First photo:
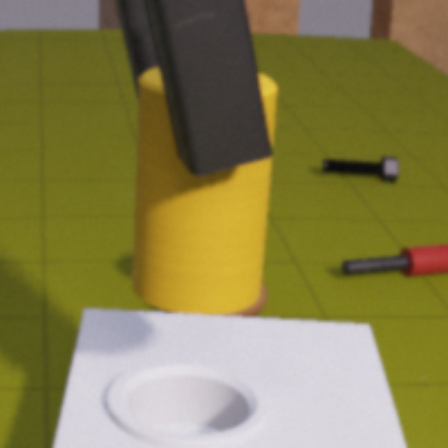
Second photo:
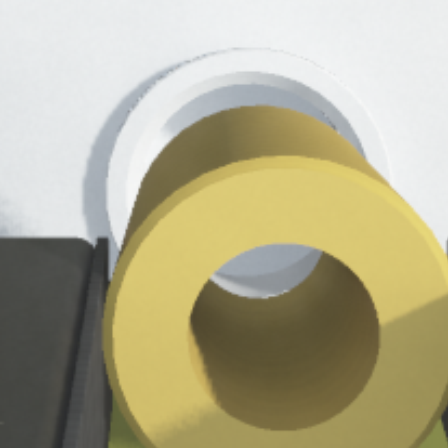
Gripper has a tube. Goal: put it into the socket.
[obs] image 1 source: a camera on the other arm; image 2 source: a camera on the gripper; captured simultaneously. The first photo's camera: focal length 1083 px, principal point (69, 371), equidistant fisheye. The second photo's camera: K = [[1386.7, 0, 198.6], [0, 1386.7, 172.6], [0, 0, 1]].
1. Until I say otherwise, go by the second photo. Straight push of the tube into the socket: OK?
Yes. It's lined up and straight, so guide it straight in.
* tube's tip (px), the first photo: (196, 287)
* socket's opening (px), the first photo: (189, 398)
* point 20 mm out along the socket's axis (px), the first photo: (193, 331)
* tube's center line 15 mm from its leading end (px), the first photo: (199, 232)
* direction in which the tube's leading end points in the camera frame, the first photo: [-0.01, 0.88, 0.48]
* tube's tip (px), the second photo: (258, 231)
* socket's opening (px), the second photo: (248, 193)
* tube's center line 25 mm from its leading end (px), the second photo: (267, 271)
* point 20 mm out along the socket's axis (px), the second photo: (254, 215)
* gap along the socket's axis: 33 mm
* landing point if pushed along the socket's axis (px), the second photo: (249, 194)
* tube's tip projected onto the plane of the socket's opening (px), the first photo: (188, 398)
